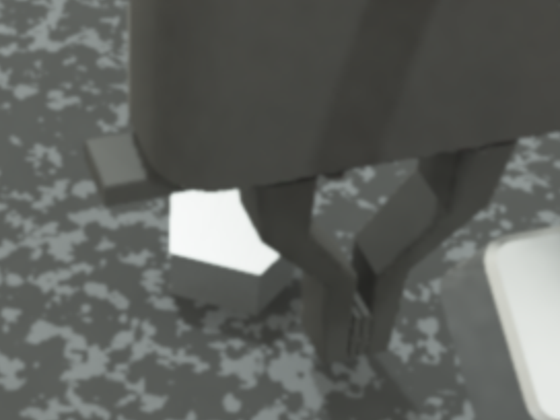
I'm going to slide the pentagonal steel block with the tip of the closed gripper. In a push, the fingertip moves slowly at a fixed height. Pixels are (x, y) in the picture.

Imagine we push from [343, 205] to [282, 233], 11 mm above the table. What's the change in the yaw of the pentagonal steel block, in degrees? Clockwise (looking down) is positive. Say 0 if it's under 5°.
20
